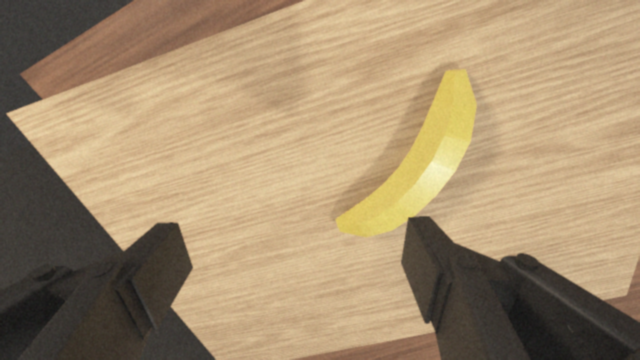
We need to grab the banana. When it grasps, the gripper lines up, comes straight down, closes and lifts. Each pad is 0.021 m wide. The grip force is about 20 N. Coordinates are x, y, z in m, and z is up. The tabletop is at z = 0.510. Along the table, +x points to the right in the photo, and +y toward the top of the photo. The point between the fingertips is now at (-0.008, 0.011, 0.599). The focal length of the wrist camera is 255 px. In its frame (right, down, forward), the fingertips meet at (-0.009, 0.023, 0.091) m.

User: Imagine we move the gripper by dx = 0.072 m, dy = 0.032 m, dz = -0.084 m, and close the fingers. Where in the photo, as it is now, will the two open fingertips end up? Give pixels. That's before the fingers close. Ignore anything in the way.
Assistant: (358, 108) and (489, 104)

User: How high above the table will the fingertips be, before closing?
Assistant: 0.005 m

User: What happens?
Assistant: It's held firmly, and lifts cleanly.

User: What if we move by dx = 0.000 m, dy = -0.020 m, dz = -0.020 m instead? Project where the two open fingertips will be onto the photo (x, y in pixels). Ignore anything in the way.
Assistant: (216, 249) and (384, 245)

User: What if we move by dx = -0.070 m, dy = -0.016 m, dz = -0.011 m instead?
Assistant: (40, 258) and (224, 253)

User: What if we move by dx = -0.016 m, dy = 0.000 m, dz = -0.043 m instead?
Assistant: (195, 188) and (348, 184)

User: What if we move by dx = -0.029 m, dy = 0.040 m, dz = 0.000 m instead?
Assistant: (54, 137) and (324, 130)

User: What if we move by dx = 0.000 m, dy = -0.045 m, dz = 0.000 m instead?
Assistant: (210, 325) and (388, 321)

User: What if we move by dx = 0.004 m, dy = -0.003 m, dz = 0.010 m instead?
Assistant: (186, 272) and (422, 267)

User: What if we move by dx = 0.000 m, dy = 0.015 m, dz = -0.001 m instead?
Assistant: (177, 209) and (409, 203)
